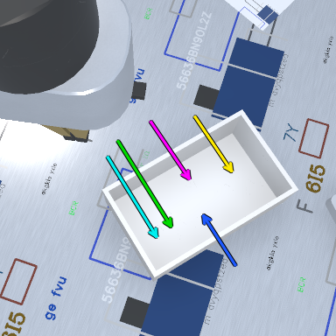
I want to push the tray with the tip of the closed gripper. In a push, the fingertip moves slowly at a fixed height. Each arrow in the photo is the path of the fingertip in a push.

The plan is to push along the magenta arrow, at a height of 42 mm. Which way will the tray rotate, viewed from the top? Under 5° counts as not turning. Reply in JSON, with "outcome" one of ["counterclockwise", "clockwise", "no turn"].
{"outcome": "no turn"}
